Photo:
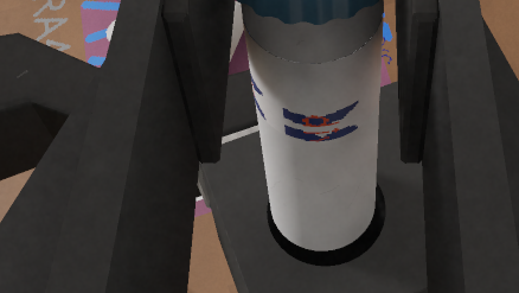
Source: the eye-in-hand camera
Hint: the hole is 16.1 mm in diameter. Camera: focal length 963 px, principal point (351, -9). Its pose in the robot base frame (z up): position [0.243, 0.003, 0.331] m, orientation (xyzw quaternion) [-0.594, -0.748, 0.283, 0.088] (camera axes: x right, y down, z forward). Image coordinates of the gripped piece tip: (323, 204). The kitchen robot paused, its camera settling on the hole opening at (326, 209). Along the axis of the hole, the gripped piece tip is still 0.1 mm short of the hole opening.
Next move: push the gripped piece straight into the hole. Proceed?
Yes. It's lined up and straight, so push it straight in.
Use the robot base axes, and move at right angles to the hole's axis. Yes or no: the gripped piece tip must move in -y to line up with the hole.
no
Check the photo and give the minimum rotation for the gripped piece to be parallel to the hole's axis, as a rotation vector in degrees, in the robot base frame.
[0, 0, 0]
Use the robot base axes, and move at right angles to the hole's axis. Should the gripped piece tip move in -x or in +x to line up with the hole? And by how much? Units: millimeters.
0 mm
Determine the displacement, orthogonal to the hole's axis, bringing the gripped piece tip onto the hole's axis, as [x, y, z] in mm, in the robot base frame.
[0.5, 0.6, 0.0]
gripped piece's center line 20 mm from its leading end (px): (319, 128)
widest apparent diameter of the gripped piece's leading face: 94 px
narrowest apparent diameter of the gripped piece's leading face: 85 px
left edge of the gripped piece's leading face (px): (276, 207)
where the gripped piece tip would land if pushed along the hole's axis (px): (323, 205)
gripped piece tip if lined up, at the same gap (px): (326, 208)
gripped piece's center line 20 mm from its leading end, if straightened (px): (319, 129)
